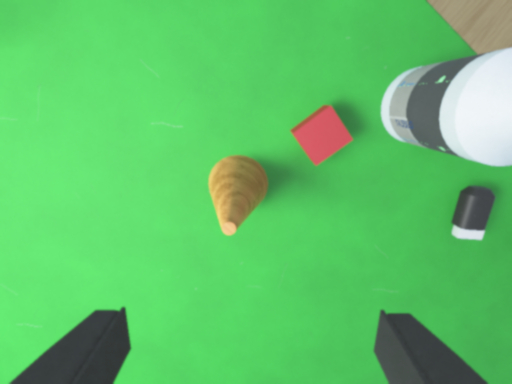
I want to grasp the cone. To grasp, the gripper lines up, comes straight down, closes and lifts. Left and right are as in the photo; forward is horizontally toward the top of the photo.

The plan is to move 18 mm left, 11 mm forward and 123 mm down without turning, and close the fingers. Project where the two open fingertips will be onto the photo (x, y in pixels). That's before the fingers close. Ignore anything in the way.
(176, 174) and (276, 175)

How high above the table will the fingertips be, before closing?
70 mm

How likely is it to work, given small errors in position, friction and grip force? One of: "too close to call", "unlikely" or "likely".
unlikely
